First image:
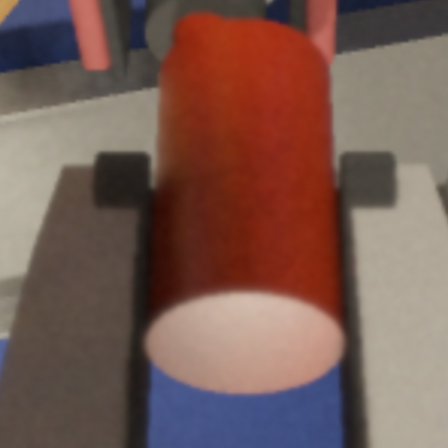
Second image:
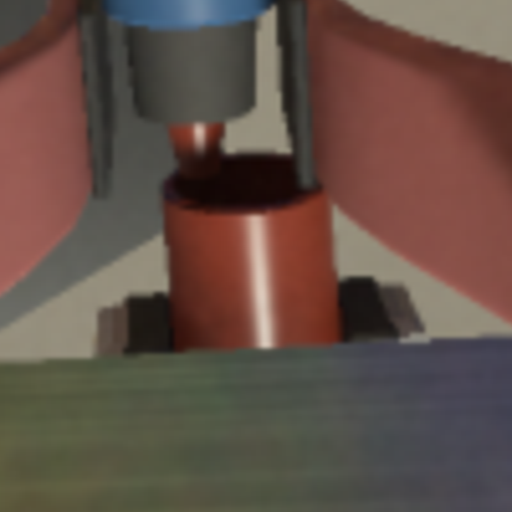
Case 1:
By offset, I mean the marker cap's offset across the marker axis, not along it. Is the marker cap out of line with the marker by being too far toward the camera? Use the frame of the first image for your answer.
Yes

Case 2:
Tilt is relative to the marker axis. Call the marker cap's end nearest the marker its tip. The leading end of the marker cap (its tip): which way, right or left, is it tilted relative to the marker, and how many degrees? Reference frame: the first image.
Left, 2°

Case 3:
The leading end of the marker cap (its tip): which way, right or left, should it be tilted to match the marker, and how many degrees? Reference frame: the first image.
Right, 2°

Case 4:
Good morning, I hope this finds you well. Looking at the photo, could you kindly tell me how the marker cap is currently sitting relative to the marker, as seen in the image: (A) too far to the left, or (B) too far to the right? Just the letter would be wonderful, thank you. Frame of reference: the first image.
B

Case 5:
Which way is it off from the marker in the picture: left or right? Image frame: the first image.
Right
